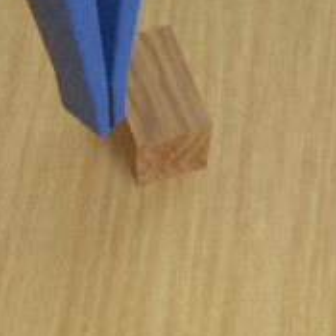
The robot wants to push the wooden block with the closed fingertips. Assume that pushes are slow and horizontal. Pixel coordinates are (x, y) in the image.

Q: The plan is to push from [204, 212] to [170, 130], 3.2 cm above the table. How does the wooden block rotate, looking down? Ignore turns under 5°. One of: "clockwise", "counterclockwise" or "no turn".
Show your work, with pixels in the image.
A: In the image, it goes mostly up.
The center of mass is at [153, 106]. Projected to the push's height, it's at [153, 89].
The push's line passes through the center of mass.
Pushing up, through the center of mass, slides it with almost no turn.
Answer: no turn
